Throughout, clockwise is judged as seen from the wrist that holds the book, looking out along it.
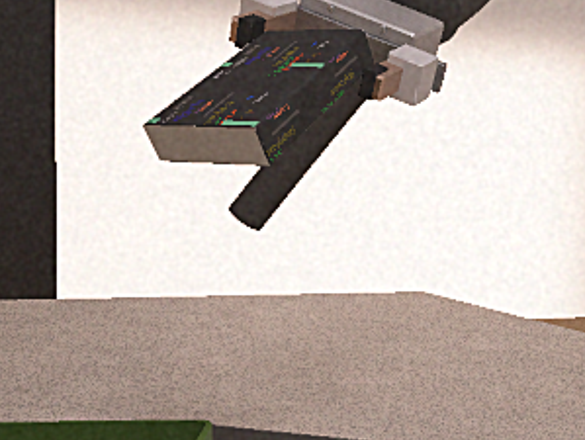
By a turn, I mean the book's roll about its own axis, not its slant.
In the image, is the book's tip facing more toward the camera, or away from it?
toward
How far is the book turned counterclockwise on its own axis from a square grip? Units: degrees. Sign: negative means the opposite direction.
-23
